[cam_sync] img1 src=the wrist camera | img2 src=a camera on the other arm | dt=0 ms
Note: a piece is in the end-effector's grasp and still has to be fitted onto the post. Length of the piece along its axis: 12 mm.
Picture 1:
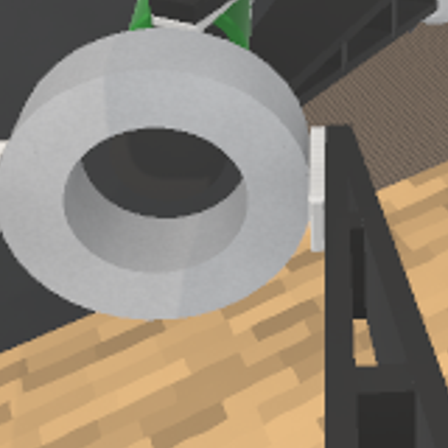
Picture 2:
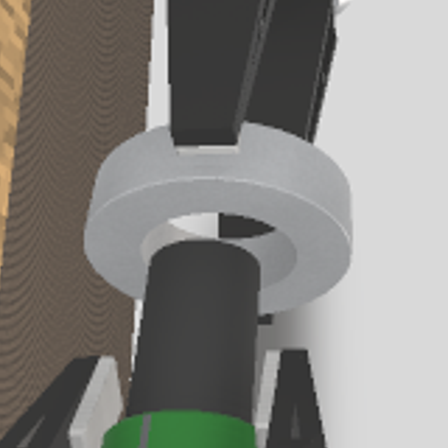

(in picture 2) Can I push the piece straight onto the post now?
Yes. It's lined up and straight, so push it straight on.
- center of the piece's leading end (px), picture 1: (166, 152)
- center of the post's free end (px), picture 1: (168, 154)
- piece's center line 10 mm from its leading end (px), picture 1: (158, 195)
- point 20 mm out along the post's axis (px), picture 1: (152, 247)
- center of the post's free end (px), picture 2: (205, 268)
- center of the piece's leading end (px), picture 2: (219, 256)
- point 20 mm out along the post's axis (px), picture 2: (216, 173)
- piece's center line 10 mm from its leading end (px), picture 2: (224, 207)
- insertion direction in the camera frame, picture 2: [0.03, 0.74, -0.67]
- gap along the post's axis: 2.2 mm
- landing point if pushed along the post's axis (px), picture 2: (218, 267)
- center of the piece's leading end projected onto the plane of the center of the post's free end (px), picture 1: (167, 143)

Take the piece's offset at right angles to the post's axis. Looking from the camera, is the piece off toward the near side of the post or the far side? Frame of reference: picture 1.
Near side

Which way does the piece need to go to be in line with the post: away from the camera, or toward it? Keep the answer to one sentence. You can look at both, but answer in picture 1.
It needs to go away from the camera.
